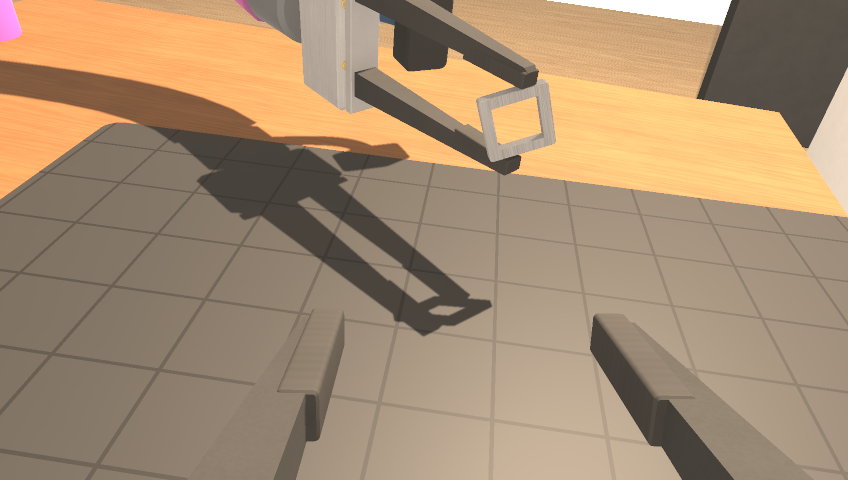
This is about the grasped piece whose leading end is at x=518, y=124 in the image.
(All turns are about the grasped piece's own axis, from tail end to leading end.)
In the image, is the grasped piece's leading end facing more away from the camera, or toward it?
toward
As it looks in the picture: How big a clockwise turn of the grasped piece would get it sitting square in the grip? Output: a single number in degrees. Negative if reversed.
+18
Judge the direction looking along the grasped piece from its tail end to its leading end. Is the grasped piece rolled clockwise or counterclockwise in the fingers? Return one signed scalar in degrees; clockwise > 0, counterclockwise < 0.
+18
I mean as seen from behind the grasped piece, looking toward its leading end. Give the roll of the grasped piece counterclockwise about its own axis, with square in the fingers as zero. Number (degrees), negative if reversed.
-18
